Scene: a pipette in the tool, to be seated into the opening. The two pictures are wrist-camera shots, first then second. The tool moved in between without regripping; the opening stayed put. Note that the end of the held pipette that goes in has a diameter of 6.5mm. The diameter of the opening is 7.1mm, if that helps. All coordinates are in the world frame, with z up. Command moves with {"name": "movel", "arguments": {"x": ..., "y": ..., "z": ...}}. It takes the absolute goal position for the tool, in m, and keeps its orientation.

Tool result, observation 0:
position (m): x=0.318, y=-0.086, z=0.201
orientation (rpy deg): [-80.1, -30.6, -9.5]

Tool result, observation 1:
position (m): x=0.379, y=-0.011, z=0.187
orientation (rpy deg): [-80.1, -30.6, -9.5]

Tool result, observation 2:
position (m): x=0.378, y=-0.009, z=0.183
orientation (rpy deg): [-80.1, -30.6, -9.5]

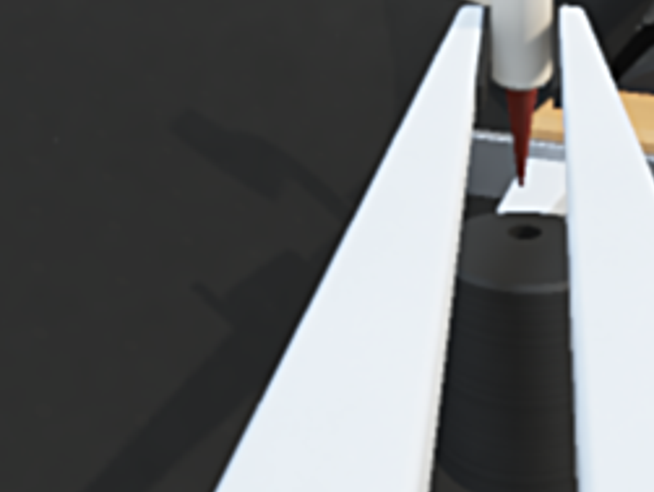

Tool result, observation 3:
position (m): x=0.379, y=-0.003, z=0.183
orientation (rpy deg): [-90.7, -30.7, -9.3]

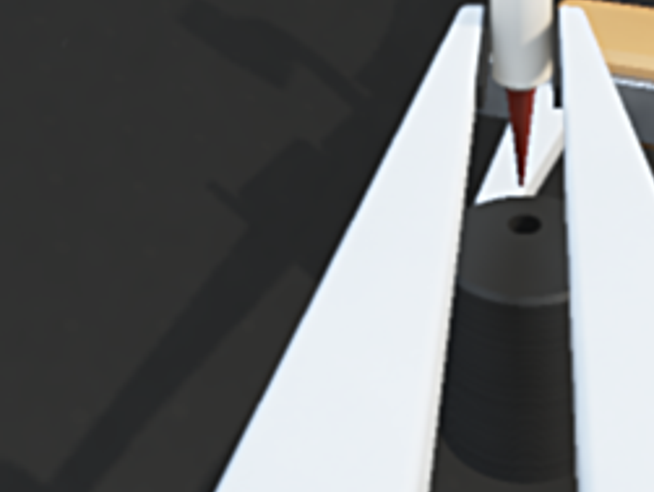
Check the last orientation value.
[-90.7, -30.7, -9.3]
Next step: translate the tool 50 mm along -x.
{"name": "movel", "arguments": {"x": 0.329, "y": -0.003, "z": 0.183}}
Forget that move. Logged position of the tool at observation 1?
x=0.379, y=-0.011, z=0.187
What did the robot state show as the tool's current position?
x=0.379, y=-0.003, z=0.183
